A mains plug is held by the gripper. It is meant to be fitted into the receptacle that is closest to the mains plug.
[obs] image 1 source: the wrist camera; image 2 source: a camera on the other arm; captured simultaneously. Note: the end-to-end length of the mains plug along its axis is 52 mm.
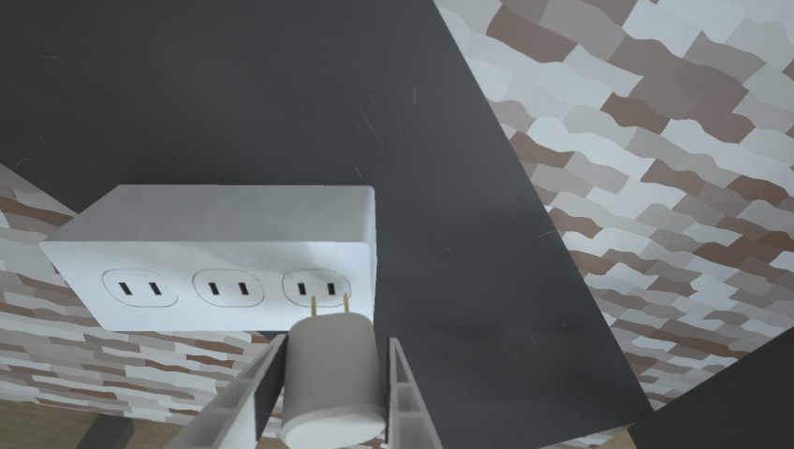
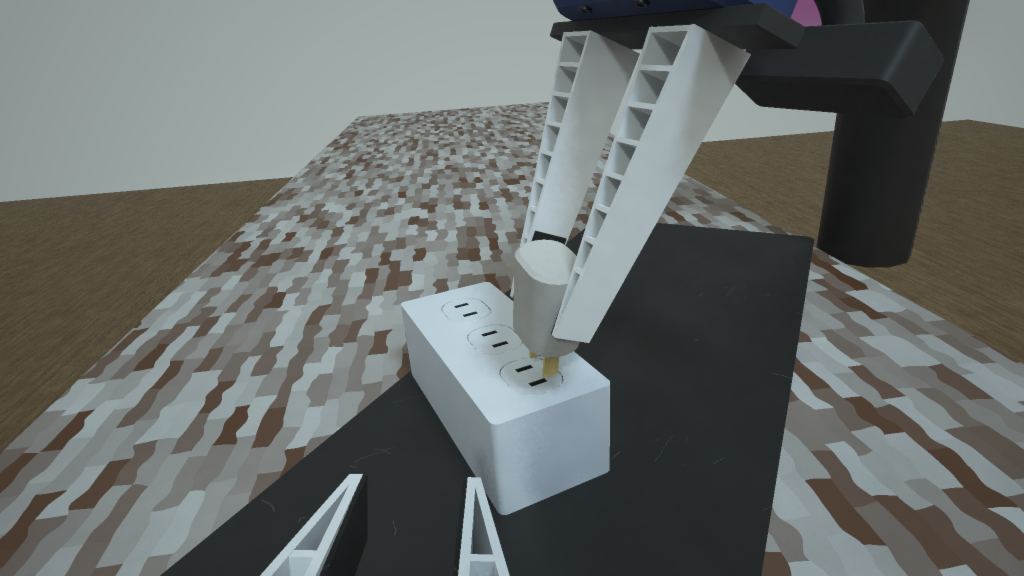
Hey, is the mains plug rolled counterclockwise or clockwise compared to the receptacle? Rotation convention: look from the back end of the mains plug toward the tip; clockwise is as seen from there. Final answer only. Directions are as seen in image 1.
Clockwise
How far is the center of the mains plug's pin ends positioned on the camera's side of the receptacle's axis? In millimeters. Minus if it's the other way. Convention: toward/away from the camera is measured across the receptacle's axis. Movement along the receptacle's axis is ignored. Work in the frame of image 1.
+4
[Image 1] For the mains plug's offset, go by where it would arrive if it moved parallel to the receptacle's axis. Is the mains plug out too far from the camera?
No
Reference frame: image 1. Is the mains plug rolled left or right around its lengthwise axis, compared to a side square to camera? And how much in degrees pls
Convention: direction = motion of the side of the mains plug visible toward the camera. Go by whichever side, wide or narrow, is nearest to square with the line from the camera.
Left, 1 degree
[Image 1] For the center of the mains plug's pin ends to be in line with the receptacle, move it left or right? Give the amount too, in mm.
Left, 6 mm
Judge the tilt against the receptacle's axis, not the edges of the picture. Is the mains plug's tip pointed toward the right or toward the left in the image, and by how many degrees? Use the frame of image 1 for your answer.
Toward the left, 10°
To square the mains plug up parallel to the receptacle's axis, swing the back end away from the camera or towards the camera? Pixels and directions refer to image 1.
Away
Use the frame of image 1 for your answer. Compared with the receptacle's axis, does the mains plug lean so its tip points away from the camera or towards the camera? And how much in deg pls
Away, 3 degrees
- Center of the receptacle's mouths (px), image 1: (316,289)
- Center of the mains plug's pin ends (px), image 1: (329,299)
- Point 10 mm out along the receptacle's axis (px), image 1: (312,307)
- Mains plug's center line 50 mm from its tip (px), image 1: (336,426)
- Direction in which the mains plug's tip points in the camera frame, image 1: [-0.20, -0.57, 0.80]
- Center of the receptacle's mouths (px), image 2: (530,375)
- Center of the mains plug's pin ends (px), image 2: (543,365)
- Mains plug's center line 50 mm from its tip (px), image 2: (550,262)
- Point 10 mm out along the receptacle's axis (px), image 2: (529,355)
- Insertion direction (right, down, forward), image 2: [0.06, 0.91, 0.40]
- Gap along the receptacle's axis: 8 mm
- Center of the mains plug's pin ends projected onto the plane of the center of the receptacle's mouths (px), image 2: (543,381)
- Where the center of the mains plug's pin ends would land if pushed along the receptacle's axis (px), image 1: (332,285)
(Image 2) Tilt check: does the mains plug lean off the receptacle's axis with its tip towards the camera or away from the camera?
Away
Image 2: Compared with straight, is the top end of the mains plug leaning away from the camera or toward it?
Toward
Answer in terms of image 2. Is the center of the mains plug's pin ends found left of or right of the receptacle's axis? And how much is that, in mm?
Right, 5 mm
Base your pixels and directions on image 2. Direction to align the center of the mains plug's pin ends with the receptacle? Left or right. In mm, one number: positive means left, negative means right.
+5
